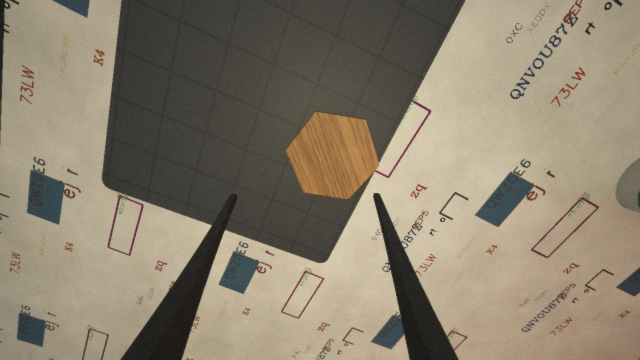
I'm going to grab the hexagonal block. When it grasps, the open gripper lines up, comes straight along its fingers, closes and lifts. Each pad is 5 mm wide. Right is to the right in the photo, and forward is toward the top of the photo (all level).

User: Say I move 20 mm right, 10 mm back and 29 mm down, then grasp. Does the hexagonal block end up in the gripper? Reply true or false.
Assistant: false

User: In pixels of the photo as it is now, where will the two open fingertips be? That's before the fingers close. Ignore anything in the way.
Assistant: (272, 193) and (387, 192)

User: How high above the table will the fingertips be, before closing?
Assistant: 7 mm
